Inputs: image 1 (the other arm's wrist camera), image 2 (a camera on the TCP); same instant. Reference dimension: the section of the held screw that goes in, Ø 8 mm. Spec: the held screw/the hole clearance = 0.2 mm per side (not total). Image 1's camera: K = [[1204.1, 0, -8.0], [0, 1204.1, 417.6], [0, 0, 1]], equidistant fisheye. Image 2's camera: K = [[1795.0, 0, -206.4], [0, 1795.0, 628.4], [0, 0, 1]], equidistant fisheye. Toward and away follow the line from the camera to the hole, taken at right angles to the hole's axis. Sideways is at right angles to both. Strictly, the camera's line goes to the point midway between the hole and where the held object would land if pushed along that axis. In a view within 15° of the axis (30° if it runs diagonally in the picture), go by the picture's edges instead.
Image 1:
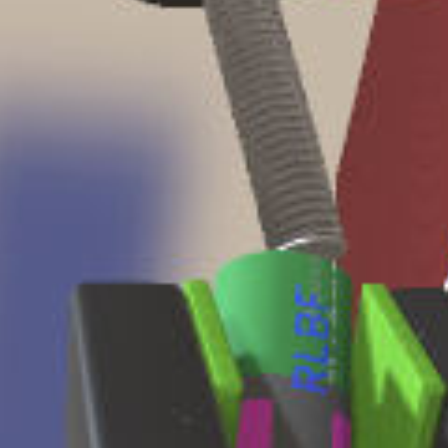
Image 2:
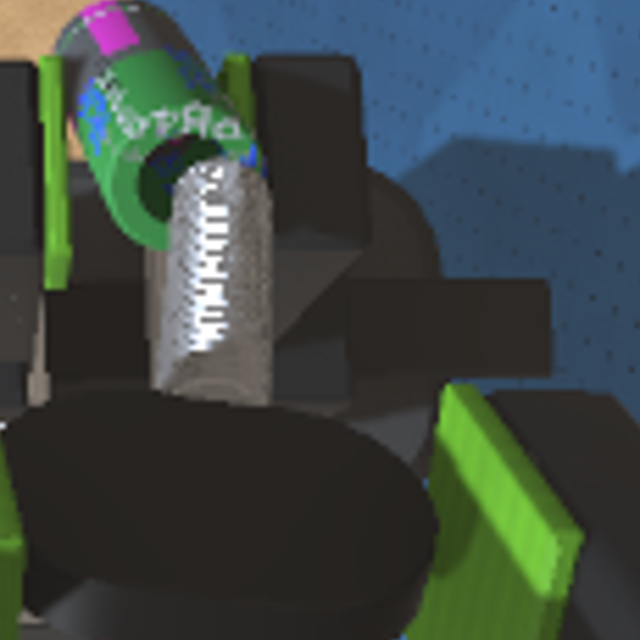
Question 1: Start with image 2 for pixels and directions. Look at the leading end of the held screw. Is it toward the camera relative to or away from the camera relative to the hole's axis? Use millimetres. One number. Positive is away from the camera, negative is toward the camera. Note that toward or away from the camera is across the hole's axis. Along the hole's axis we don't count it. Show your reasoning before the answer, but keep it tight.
Image 2: tip at (222, 200), hole at (187, 181)
Image 1: tip at (309, 257), hole at (284, 280)
Let g be the gap along the axis, d the offset away from image 2's camera, and s the offset to the right in image 2
s ≈ 1.7 mm
In image 2 it looks 2.6 mm out along the axis: 0.48 g + 0.88 d - 0.01 s = 2.6
In image 1 it looks 2.4 mm out along the axis: 0.9 g + 0.34 d - 0.28 s = 2.4
Solving: g = 2.6 mm, d = 1.6 mm
Answer: 1.6
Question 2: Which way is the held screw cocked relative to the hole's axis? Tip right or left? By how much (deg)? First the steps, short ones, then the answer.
Tip at (222, 200)
50 mm back along its center line: (201, 616)
If it were straight, that would be at (431, 583)
The difference has a component of 218.7 px left
At about 17.34 px/mm, that's 218.7 / 17.34 = 12.6 mm
Its rear end leans asin(12.6 / 50) = 15° that way, so its tip points right
Answer: right, 15°
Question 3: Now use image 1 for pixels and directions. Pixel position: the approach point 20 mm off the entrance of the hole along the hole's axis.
(287, 106)
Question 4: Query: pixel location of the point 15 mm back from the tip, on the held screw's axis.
(273, 121)
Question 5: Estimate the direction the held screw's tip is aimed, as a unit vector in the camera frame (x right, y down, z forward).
[0.14, 0.95, -0.28]
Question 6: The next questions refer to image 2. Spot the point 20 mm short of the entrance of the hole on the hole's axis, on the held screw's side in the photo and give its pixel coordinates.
(252, 300)
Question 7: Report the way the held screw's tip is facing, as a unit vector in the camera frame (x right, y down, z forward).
[0.21, -0.66, 0.72]
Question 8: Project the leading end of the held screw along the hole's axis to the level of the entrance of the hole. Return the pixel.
(214, 186)
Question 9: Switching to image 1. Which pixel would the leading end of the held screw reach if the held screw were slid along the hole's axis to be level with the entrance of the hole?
(308, 281)
